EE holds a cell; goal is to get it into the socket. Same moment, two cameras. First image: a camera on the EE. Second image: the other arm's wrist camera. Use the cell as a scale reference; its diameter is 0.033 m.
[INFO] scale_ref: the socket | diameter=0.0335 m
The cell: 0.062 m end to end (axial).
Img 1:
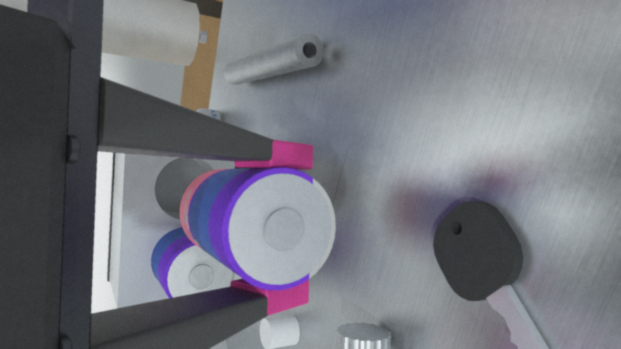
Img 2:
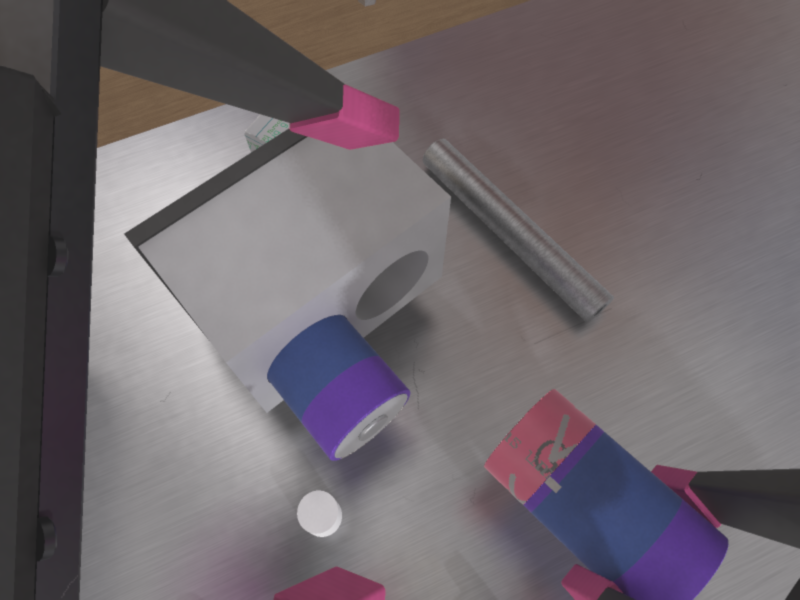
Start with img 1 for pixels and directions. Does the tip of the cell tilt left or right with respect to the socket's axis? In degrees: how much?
Right, 2°

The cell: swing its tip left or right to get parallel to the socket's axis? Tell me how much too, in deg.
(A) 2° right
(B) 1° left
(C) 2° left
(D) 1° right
C

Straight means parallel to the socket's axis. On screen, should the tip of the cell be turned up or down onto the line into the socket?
up

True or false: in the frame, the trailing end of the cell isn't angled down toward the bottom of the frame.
True

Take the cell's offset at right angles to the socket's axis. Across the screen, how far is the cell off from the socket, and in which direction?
1.6 mm to the left

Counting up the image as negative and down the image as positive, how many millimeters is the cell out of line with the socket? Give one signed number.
+2.0 mm

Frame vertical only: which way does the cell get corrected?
Toward the top
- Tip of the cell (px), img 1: (222, 210)
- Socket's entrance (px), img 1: (188, 188)
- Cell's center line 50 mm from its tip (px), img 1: (268, 224)
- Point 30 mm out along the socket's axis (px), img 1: (203, 195)
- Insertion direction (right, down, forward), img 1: [-0.48, -0.08, 0.87]
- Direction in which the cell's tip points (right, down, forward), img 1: [-0.45, -0.01, 0.90]
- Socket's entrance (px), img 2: (392, 286)
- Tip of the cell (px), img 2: (518, 427)
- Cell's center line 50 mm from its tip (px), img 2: (654, 551)
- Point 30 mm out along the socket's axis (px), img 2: (450, 347)
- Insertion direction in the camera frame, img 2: [-0.64, -0.69, 0.34]
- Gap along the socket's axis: 64.0 mm
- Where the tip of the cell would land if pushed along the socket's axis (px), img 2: (388, 287)
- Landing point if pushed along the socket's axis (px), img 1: (185, 192)
